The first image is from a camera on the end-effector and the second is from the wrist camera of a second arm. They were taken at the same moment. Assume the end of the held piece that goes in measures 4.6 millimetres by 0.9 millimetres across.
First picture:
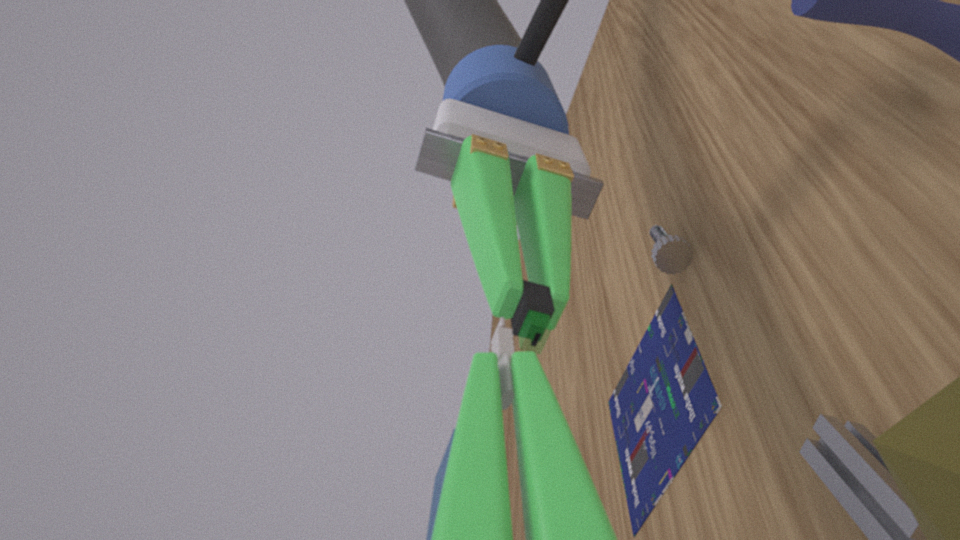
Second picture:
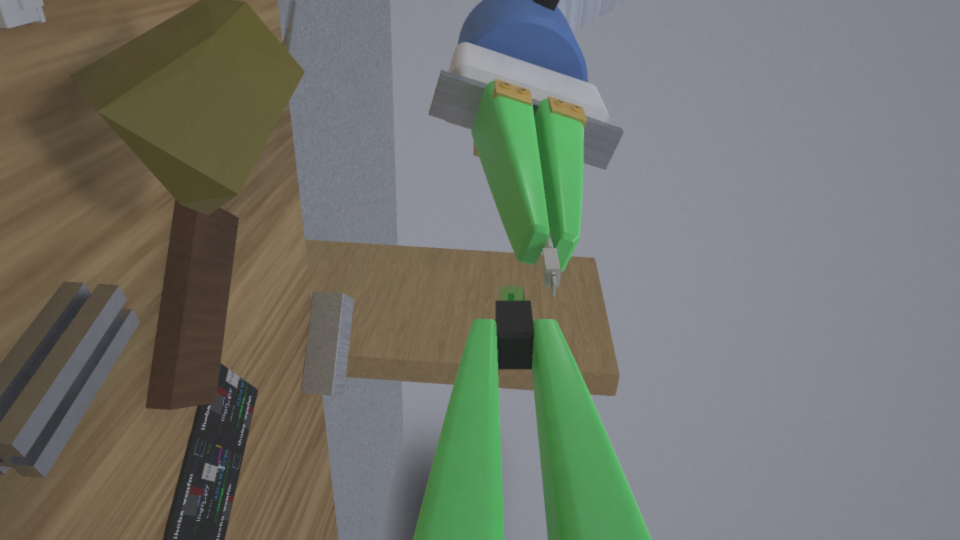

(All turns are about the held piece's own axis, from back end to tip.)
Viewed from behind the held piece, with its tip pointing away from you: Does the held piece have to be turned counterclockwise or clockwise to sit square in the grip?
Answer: Counterclockwise
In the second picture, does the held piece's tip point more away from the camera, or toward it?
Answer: Toward
